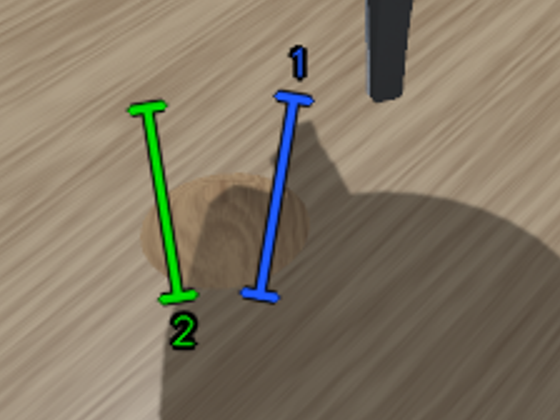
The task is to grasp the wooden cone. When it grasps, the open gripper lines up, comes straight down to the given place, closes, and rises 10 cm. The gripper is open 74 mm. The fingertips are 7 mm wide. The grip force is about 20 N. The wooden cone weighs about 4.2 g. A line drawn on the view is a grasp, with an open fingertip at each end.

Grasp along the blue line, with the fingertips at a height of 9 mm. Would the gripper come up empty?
Yes
